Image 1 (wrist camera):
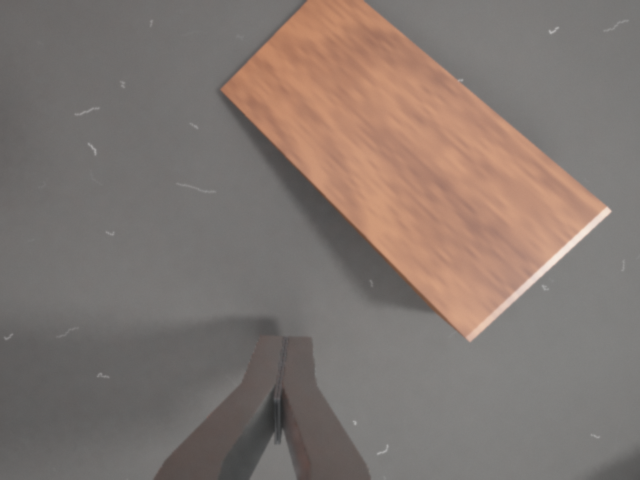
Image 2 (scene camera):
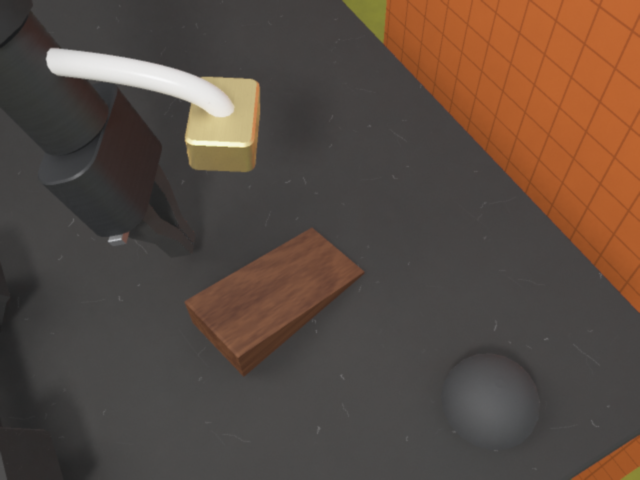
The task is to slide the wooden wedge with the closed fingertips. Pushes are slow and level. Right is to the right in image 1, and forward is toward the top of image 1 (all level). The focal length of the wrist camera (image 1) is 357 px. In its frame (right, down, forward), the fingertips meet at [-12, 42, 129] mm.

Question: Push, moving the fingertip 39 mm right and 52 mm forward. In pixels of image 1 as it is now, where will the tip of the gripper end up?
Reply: [397, 213]

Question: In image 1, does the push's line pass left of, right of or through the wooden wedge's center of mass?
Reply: Through it

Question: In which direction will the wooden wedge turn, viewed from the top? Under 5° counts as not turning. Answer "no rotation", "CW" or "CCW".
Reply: no rotation
